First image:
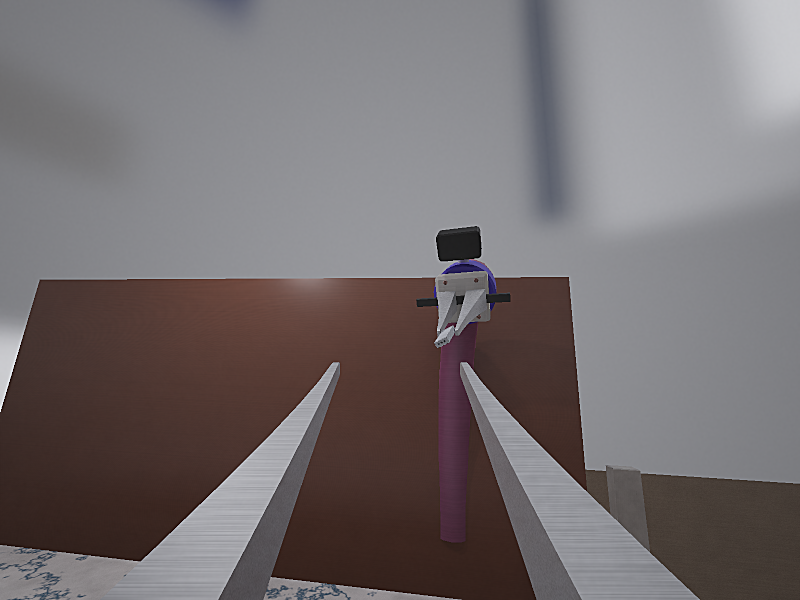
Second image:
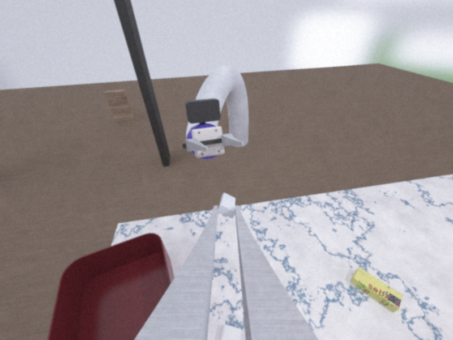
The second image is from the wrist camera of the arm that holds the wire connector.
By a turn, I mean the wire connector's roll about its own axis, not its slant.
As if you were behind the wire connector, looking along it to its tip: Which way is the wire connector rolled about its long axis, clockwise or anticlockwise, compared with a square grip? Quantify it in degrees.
25.9° clockwise
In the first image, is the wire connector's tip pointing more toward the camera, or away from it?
Toward
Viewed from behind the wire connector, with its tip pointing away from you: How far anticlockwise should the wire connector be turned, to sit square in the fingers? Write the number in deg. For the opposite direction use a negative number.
25.9
